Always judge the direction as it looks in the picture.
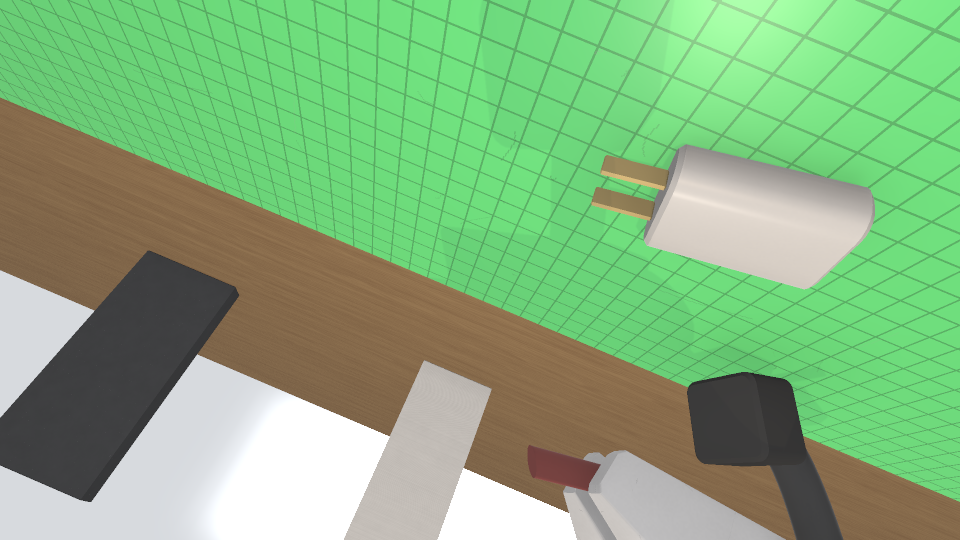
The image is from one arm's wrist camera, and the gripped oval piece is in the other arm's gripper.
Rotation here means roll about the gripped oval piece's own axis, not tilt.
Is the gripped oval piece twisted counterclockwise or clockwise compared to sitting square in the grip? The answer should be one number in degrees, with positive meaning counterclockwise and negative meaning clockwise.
+28.1
